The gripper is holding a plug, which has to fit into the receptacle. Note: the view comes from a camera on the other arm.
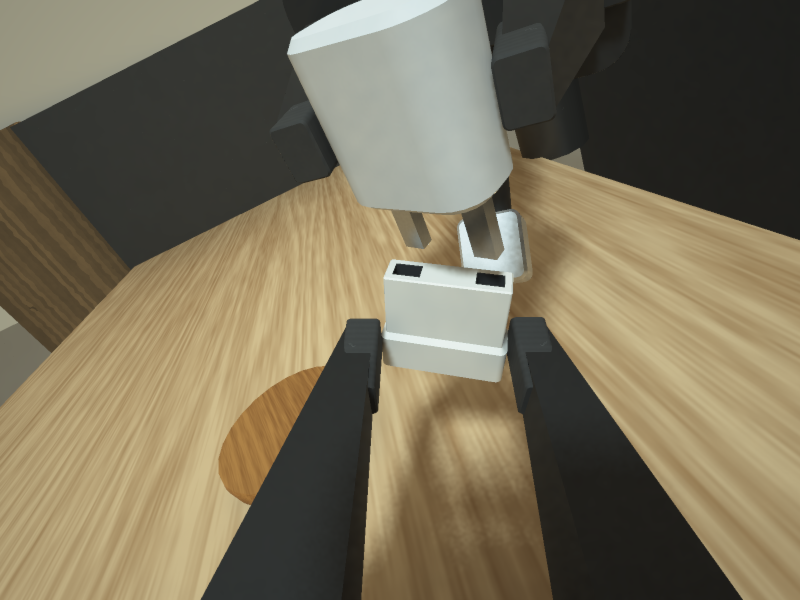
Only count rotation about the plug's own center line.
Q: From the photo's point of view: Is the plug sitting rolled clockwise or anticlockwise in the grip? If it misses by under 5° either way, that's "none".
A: Clockwise
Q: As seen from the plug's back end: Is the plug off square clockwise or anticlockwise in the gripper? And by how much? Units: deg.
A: 24° clockwise
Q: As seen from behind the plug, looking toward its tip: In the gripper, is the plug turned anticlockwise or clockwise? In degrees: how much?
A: 24° clockwise
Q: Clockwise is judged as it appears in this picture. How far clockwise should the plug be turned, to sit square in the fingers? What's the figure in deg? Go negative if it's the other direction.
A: -24
